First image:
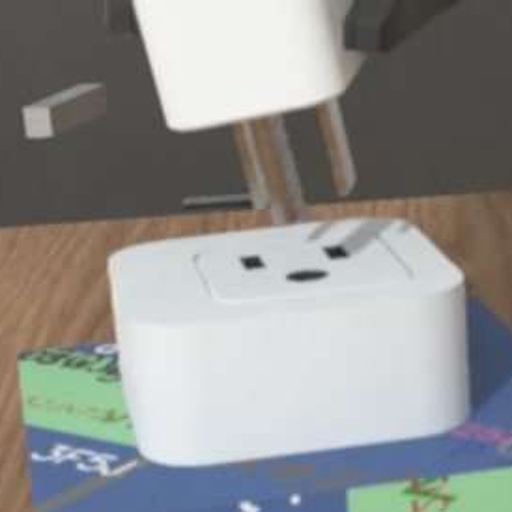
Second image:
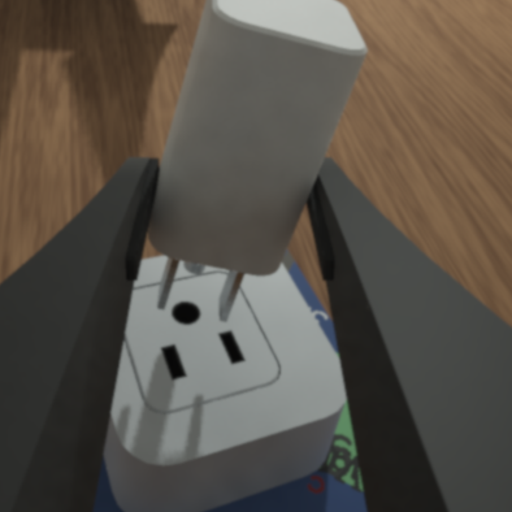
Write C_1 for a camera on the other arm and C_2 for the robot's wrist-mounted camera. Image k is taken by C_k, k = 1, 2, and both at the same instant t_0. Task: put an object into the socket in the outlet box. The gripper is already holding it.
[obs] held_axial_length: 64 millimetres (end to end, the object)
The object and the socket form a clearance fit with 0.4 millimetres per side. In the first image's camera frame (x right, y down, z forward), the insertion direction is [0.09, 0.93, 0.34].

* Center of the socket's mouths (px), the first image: (299, 265)
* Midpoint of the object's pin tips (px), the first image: (299, 208)
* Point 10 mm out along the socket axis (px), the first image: (294, 199)
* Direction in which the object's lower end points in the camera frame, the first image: [0.25, 0.89, 0.37]
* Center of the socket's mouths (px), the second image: (194, 334)
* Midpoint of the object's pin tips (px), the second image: (192, 287)
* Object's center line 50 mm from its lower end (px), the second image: (263, 78)
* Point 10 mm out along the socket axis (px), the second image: (199, 301)
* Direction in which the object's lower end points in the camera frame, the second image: [-0.27, 0.86, 0.43]
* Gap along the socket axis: 1.0 cm
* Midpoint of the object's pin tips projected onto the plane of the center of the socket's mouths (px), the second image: (188, 318)
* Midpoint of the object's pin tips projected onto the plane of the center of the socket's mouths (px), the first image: (304, 273)
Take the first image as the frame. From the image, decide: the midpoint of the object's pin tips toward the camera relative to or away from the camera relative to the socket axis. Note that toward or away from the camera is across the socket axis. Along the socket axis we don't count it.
Toward
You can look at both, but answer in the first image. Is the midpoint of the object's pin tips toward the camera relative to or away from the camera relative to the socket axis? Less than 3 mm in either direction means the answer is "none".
Toward
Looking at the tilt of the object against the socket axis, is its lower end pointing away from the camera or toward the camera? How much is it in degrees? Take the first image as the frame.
Away, 2 degrees
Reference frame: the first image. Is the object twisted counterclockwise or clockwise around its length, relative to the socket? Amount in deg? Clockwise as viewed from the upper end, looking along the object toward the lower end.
Clockwise, 21 degrees
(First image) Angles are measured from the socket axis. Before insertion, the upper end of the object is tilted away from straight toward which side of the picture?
Left
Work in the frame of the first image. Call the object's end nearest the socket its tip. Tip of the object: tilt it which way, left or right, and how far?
10° to the left
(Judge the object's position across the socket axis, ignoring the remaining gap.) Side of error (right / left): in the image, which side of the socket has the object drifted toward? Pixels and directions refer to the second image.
Left
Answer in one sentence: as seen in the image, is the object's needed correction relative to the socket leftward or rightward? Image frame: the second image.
Its needed correction is rightward.
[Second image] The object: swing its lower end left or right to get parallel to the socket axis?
Right
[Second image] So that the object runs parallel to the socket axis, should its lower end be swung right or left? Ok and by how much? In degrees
Right, 8 degrees
